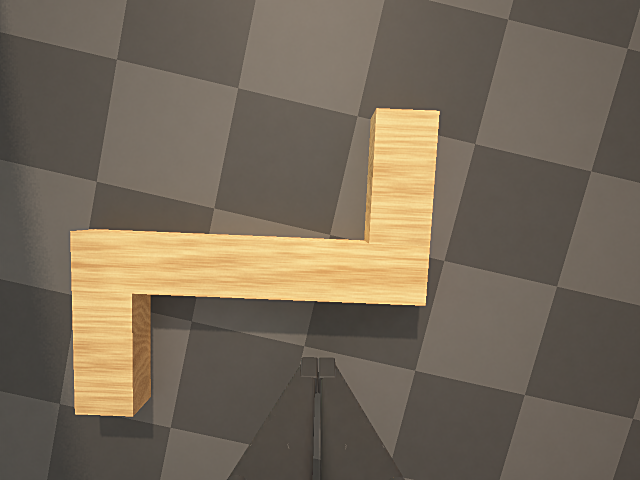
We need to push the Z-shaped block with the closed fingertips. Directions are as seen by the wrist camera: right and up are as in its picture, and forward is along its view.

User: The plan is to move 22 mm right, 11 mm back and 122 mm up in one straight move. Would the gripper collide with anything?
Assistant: Yes.
